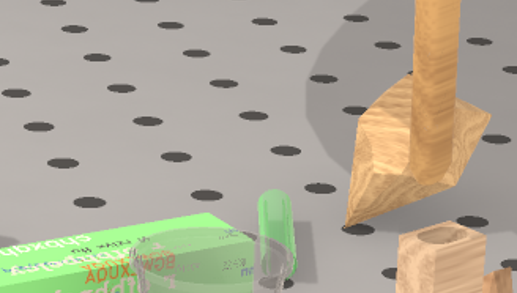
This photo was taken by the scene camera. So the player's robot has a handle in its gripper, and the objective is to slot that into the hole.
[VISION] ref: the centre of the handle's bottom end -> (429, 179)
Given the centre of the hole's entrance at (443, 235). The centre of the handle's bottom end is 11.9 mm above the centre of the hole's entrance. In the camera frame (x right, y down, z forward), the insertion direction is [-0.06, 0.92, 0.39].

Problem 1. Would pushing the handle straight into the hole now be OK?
No. Swing the handle's top 6 degrees to the far side, pivoting on its leading end. Twist it 4 degrees clockwise, as seen from its top. Shift the handle 0.0039 m right and 0.0032 m to the near side. Then push it straight in.
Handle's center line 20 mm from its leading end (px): (433, 97)
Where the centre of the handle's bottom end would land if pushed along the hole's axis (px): (426, 229)
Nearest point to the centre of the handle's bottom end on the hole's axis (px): (446, 185)
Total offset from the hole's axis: 0.0050 m
